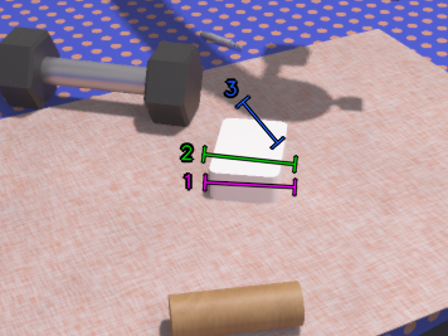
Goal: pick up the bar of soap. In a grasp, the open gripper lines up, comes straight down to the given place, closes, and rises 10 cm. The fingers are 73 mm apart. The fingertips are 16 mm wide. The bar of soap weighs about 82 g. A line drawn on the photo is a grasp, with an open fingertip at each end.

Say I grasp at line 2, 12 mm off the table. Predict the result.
It's held firmly, and lifts cleanly.
